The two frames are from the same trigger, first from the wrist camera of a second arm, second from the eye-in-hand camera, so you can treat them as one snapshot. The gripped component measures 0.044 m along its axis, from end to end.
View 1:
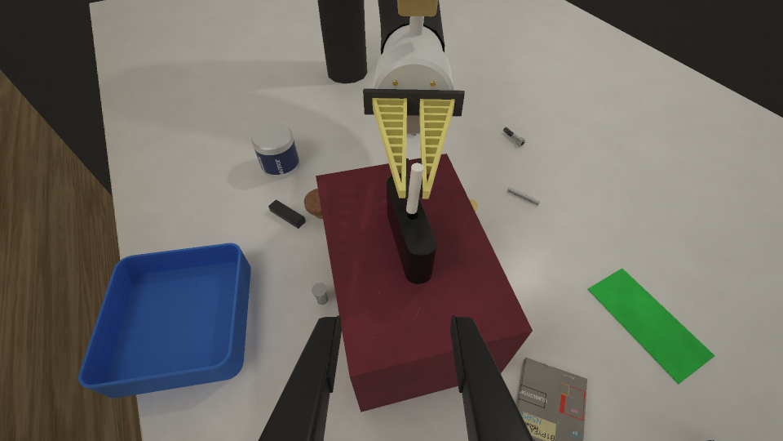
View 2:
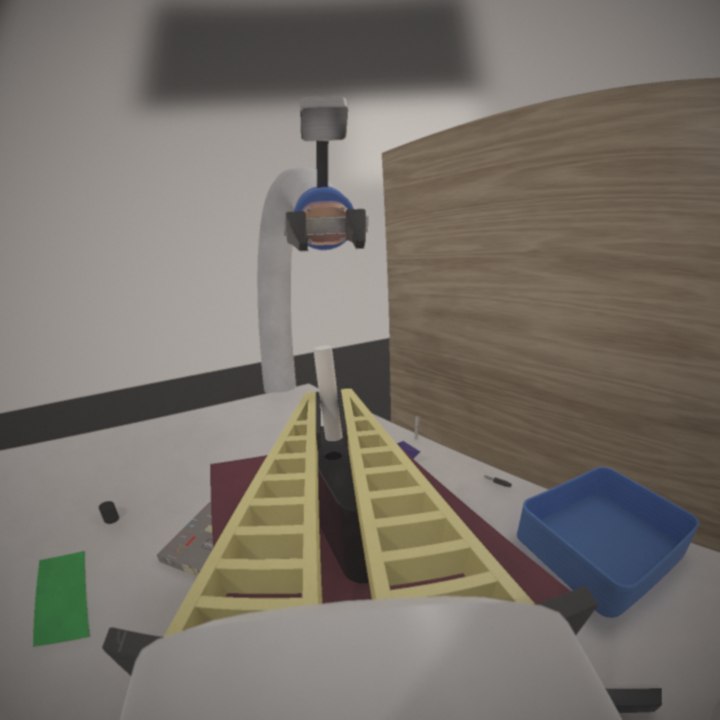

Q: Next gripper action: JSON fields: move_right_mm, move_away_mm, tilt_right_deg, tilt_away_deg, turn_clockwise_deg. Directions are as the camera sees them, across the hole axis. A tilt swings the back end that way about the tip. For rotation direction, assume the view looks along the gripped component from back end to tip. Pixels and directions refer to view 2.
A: {"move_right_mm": -1.1, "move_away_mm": -2.1, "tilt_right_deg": 3, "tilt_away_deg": 0, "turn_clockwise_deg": 0}
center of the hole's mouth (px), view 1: [412, 215]
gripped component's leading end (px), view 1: [411, 209]
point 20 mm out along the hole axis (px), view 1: [413, 197]
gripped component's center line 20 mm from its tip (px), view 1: [414, 191]
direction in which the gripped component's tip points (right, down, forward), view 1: [-0.06, 0.61, 0.79]
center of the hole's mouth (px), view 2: [333, 455]
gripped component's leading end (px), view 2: [334, 437]
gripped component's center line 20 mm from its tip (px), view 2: [328, 398]
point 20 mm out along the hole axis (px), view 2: [330, 417]
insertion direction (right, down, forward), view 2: [0.04, 0.97, 0.22]
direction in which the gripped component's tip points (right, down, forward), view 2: [0.10, 0.97, 0.22]
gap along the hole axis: 8.7 mm
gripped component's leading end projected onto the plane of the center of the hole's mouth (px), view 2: [335, 453]
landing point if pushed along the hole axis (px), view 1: [411, 217]
